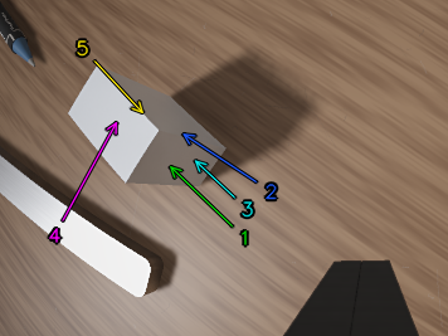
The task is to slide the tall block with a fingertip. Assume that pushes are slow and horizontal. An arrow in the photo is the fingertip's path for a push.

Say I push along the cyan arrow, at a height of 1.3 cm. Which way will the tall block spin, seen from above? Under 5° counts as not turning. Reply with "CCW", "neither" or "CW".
neither
